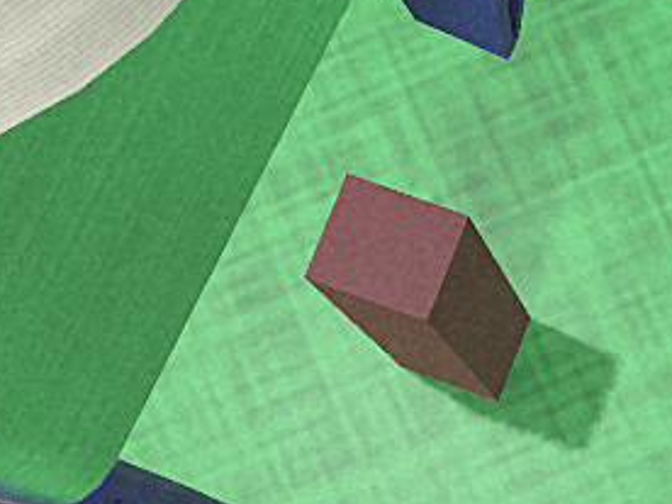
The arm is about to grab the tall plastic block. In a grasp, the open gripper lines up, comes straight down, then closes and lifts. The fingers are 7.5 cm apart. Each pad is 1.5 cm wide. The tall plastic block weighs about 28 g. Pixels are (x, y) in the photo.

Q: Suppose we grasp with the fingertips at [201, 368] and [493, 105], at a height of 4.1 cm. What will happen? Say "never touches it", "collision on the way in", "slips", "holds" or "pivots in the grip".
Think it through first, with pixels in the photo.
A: Way in: clear.
The fingers overlap it by 2.9 cm from their tips.
They meet a corner or a slope.
That's too steep for friction to hold.
Answer: slips
